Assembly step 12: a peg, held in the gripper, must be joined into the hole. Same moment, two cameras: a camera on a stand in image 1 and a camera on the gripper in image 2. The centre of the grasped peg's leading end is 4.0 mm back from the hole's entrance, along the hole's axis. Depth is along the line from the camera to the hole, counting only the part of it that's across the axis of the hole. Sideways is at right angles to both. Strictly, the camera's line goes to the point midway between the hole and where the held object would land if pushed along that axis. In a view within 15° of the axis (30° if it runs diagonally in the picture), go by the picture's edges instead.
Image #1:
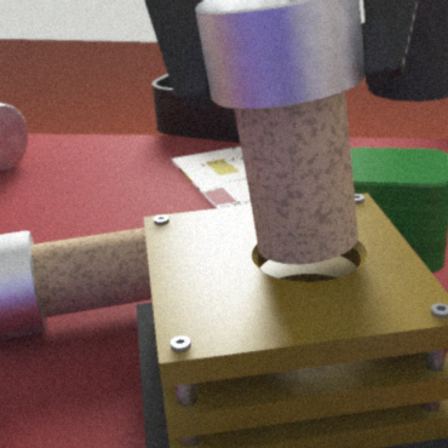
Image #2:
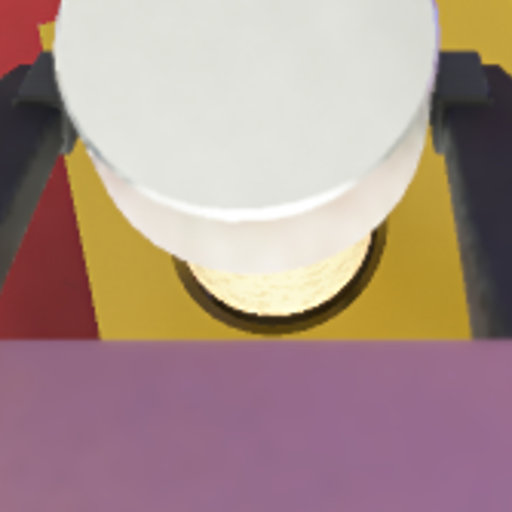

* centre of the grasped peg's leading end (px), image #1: x=307, y=240
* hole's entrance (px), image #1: x=308, y=253
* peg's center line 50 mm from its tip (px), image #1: x=284, y=62
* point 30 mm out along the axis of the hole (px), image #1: x=308, y=153
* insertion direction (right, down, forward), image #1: [0.04, 0.86, 0.50]
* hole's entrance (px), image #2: x=277, y=223
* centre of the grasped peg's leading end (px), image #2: x=275, y=216
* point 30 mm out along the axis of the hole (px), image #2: x=241, y=157
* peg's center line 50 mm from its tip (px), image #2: x=256, y=90
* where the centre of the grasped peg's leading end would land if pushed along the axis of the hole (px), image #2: x=279, y=224
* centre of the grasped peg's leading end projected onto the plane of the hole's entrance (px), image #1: x=307, y=252
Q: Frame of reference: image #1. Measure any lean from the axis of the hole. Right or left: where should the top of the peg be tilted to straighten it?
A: right
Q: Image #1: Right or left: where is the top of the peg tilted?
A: left
